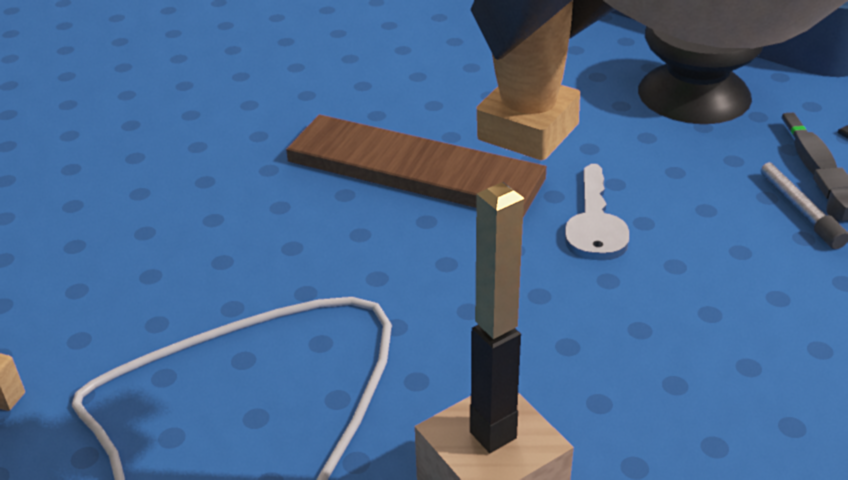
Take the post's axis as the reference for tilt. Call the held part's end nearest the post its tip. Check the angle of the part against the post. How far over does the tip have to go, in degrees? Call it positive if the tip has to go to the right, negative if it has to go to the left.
-2°

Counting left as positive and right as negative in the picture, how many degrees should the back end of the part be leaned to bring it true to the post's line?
-2°

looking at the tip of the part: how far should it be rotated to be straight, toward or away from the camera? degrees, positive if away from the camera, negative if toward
-2°

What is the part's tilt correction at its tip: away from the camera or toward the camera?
The tip needs 2° toward the camera.

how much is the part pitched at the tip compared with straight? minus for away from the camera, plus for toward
-2°

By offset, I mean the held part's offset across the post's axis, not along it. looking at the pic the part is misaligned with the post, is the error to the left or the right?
to the right

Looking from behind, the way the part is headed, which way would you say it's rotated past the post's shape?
Counterclockwise.

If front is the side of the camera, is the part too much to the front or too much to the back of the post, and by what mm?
Too much to the back, 12.1 mm.

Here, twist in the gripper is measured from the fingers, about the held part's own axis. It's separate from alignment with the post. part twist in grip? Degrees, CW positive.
-22°
